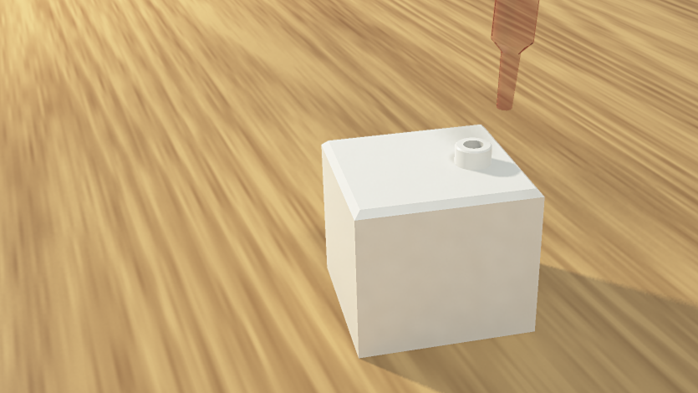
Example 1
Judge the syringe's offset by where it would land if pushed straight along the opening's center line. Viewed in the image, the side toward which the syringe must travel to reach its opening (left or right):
Left

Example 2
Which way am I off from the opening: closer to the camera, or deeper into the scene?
Closer to the camera.

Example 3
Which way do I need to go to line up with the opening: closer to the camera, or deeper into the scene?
Deeper into the scene.

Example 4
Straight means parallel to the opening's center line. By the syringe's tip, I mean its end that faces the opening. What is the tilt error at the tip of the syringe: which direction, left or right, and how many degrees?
Left, 4°

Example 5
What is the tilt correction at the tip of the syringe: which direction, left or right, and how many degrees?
Right, 4°

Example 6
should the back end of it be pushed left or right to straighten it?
left
